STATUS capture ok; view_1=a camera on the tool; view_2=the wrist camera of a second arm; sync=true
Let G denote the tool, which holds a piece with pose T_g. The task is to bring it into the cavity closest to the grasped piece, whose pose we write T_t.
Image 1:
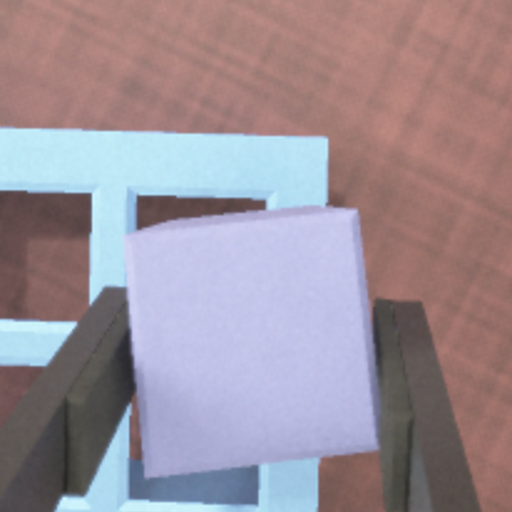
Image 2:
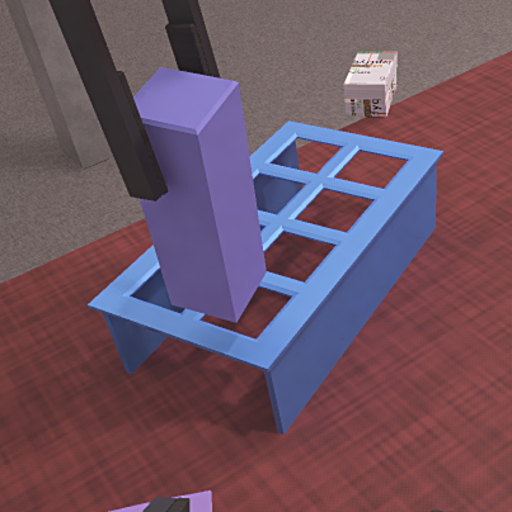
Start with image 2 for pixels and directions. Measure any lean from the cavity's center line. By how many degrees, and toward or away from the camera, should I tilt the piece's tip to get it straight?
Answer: 7.4 degrees, toward the camera.
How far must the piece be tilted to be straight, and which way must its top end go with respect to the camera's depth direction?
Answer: 7.4 degrees, top end away from the camera
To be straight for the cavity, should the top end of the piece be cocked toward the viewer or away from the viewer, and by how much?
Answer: Away from the viewer, 7.4°
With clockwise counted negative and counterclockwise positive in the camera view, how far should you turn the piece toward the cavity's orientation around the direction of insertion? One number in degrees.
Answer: -7.8°
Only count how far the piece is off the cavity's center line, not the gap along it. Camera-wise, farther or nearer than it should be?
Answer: Nearer
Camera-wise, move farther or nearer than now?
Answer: Farther
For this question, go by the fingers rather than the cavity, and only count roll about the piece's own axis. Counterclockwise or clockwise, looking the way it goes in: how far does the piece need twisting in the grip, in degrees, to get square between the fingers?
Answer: clockwise, 8.8 degrees
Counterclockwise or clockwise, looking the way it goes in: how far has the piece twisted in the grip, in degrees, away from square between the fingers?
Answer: counterclockwise, 8.8 degrees
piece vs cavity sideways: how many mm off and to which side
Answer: 8.1 mm, left
